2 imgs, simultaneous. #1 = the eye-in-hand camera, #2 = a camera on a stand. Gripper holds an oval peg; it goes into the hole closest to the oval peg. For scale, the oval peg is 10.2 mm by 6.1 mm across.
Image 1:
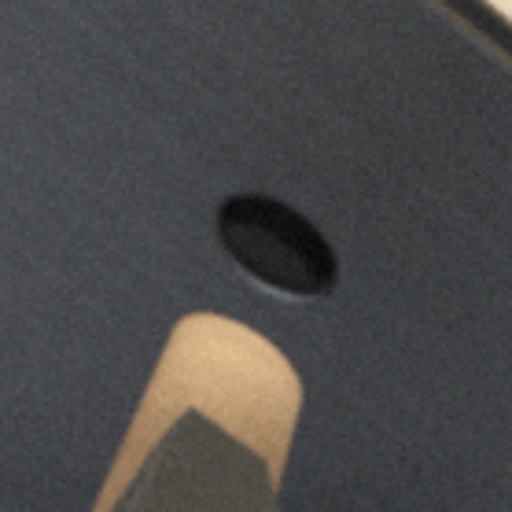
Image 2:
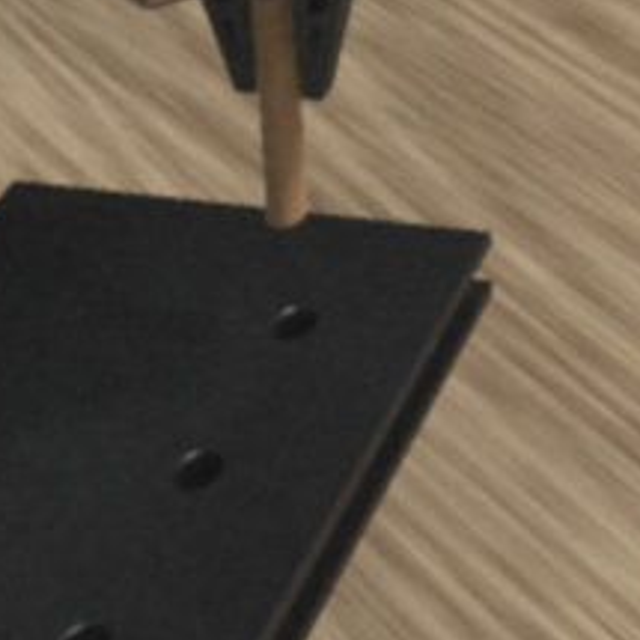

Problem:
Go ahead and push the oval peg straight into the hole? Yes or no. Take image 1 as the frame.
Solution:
Yes. It's lined up and straight, so slide it straight in.

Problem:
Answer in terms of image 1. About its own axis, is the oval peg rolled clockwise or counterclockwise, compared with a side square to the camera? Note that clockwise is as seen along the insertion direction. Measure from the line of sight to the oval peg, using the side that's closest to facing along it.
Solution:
clockwise

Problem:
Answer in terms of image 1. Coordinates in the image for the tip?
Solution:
x=236, y=368

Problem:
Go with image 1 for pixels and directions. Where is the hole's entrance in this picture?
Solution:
x=275, y=248

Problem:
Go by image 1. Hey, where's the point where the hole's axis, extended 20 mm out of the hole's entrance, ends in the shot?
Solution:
x=235, y=364

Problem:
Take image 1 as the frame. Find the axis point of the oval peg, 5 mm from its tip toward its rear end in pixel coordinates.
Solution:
x=224, y=402

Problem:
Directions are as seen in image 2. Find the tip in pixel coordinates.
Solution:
x=287, y=213

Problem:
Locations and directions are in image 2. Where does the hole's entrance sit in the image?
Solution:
x=294, y=323

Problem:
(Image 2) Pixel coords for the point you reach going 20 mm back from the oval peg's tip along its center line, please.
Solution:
x=280, y=99

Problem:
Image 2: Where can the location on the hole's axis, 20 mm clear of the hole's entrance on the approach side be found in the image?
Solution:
x=286, y=216

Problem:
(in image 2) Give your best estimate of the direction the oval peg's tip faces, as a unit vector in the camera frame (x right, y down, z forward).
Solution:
[0.02, 0.81, 0.59]

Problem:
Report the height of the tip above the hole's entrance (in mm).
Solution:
20.5

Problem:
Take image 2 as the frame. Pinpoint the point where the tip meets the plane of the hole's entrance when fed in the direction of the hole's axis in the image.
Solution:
x=295, y=323

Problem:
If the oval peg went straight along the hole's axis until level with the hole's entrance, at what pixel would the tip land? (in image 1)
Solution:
x=277, y=247

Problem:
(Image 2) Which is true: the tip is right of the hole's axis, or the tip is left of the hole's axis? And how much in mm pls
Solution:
0.1 mm right

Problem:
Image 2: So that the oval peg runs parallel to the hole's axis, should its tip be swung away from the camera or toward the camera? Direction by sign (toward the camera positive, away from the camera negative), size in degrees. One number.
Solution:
0

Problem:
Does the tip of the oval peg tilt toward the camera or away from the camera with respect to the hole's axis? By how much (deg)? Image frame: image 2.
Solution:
0 degrees
